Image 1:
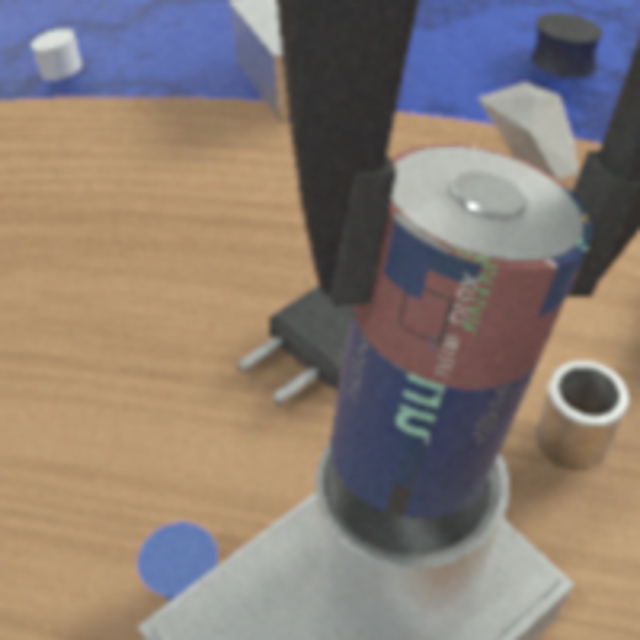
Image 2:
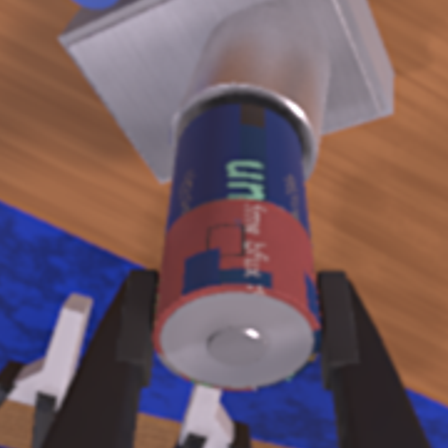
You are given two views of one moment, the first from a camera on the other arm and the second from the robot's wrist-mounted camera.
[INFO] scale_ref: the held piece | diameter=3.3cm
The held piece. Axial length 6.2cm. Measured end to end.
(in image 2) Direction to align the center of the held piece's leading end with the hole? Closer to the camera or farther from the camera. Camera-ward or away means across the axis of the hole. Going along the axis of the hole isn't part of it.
farther
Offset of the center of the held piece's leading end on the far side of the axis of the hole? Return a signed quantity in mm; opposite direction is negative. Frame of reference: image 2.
-2.4
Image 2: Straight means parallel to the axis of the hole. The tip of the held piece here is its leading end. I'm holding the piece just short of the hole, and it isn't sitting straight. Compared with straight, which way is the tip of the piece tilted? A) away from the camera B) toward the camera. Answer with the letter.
A
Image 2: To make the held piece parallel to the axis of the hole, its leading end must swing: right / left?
right
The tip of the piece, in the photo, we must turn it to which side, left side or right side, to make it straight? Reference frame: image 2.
right
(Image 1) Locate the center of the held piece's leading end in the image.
[410, 451]
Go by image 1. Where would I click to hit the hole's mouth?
[412, 479]
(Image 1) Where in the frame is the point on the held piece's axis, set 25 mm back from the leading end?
[437, 364]
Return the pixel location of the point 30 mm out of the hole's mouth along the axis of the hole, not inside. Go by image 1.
[419, 388]
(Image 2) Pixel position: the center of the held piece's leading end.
[238, 158]
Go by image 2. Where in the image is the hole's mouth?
[242, 149]
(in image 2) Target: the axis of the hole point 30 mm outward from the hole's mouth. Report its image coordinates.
[220, 226]
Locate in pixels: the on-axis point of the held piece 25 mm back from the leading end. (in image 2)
[237, 221]
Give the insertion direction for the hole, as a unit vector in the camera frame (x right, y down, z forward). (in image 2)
[0.19, -0.71, 0.68]
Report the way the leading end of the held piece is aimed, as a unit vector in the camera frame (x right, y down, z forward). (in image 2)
[0.02, -0.69, 0.72]
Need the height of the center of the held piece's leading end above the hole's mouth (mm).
6.7
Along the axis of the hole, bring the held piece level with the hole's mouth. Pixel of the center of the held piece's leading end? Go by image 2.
[242, 142]
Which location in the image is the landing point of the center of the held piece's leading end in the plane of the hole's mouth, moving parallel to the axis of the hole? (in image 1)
[409, 469]
